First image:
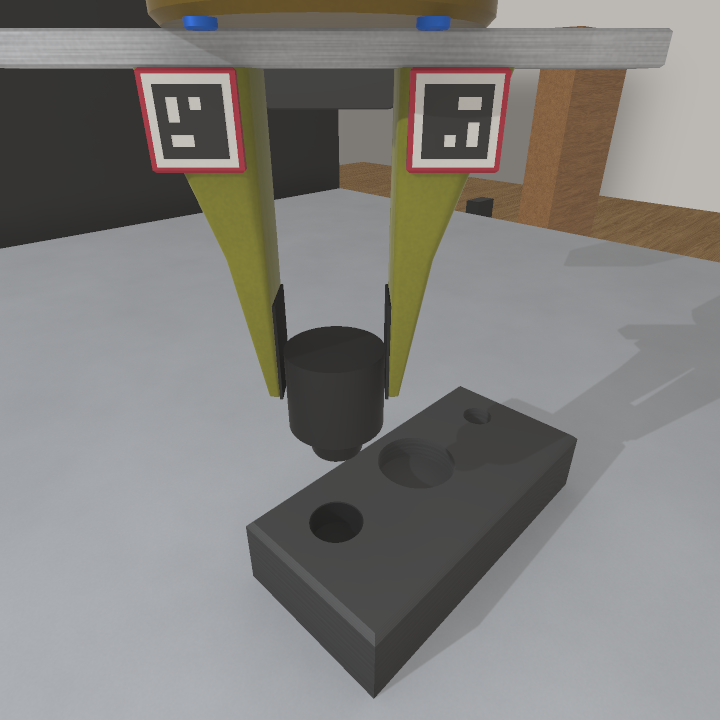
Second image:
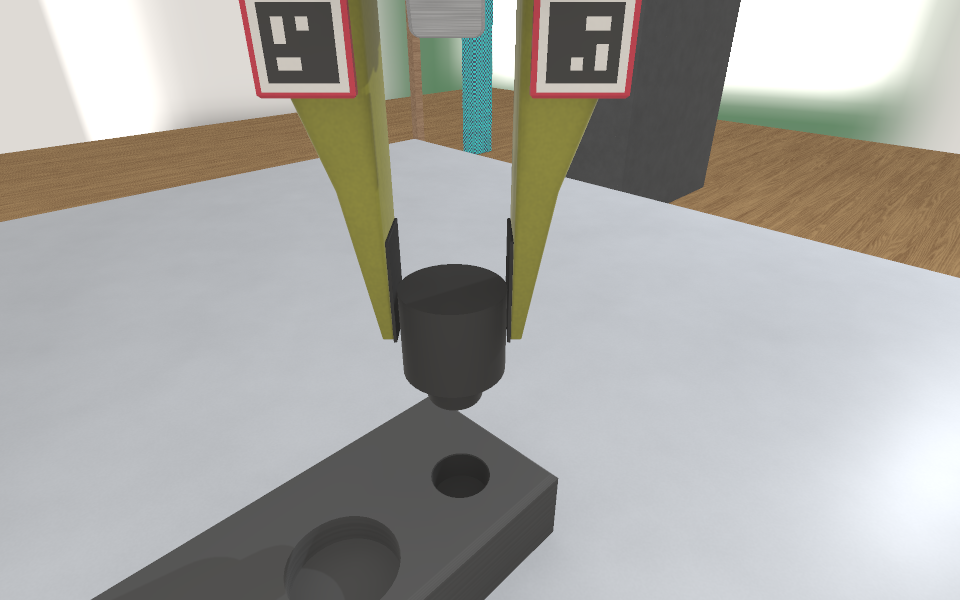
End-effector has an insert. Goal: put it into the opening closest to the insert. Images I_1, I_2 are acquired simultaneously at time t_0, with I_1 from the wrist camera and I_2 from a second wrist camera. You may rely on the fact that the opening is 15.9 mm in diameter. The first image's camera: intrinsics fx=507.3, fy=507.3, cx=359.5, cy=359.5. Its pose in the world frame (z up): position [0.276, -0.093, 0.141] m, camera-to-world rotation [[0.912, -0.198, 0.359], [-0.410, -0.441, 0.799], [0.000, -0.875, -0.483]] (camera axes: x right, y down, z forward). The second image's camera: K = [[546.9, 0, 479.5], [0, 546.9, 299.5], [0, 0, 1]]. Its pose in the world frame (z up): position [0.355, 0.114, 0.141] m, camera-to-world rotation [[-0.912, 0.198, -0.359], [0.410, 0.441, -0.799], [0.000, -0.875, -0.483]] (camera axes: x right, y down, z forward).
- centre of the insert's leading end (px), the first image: (337, 445)
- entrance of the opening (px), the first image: (336, 521)
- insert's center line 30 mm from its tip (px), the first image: (334, 349)
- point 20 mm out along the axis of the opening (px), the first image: (334, 470)
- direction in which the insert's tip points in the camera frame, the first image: [0.00, 0.88, 0.48]
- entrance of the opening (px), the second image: (460, 474)
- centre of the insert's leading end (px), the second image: (455, 393)
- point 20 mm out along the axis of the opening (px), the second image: (459, 419)
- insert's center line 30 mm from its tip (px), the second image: (452, 289)
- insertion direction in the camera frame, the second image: [0.00, 0.88, 0.48]
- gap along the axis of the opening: 28.7 mm
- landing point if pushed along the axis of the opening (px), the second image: (457, 474)
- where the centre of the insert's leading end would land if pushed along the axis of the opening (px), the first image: (339, 521)
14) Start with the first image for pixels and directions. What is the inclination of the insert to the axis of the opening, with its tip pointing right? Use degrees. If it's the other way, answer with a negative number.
0
